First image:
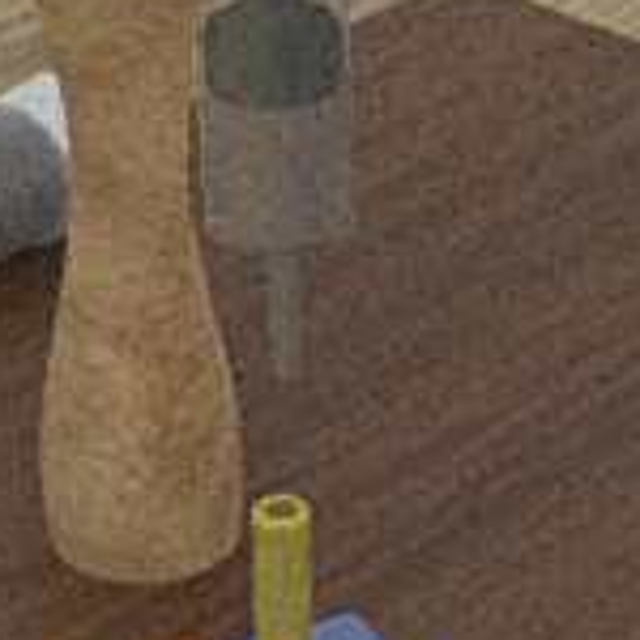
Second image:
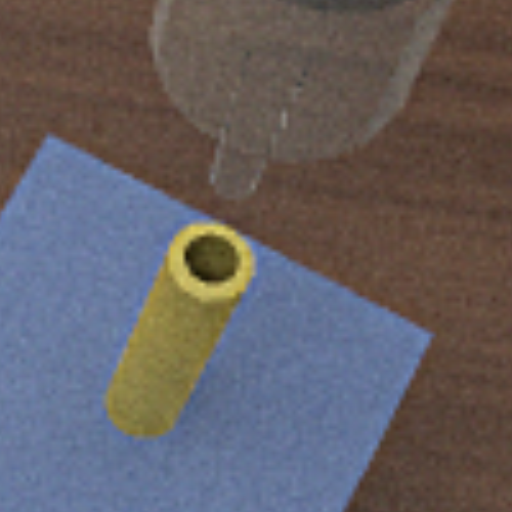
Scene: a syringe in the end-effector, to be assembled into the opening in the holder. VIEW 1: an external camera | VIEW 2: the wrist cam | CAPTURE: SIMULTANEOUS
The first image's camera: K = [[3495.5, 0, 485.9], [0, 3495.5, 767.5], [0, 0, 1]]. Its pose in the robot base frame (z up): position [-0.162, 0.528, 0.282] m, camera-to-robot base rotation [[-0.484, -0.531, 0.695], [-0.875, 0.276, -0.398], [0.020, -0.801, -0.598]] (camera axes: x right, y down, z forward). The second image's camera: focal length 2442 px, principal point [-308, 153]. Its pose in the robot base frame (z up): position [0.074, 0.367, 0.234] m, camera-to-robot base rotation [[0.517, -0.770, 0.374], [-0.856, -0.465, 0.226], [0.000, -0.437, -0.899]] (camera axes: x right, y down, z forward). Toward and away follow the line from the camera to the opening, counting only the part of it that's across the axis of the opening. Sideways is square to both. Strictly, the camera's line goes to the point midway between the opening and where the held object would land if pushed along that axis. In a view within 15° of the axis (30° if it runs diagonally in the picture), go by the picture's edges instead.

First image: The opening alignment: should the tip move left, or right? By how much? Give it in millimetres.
Left, 1 mm

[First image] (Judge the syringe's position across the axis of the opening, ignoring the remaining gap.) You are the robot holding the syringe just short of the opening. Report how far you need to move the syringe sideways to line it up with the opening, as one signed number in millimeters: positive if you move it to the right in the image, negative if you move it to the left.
-1 mm

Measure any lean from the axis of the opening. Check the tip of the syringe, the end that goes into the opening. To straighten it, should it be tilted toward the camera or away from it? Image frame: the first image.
Toward the camera

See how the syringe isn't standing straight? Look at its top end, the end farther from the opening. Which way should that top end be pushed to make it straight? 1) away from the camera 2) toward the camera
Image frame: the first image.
1

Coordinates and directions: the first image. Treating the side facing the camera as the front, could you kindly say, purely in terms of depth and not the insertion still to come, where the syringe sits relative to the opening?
In front of it

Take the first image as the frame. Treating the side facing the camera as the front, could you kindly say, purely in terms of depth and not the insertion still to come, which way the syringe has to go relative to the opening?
Toward the back
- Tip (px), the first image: [287, 371]
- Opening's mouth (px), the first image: [281, 509]
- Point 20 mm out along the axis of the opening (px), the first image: [278, 366]
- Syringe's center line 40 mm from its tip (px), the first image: [273, 63]
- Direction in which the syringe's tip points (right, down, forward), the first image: [0.00, 0.78, 0.63]
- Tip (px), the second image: [233, 179]
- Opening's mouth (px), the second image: [211, 258]
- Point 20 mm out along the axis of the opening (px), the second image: [263, 150]
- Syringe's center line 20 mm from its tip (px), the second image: [281, 48]
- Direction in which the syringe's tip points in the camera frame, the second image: [0.04, 0.44, 0.90]
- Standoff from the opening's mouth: 22 mm
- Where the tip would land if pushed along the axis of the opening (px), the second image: [180, 294]
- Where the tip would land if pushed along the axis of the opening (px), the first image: [290, 527]

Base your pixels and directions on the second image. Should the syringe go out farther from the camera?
Yes
